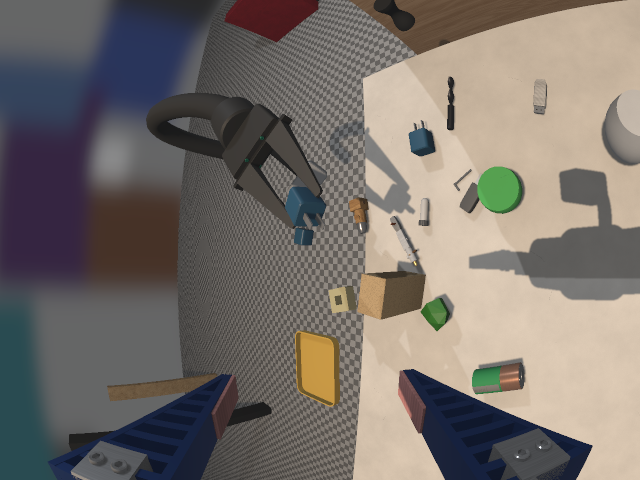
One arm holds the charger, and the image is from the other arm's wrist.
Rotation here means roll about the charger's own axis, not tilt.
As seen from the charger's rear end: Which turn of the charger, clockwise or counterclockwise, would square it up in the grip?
counterclockwise
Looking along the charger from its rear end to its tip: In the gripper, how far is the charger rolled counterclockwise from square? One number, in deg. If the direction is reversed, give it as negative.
-23.3
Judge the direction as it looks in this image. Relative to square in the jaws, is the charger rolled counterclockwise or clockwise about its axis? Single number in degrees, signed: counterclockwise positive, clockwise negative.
23.3
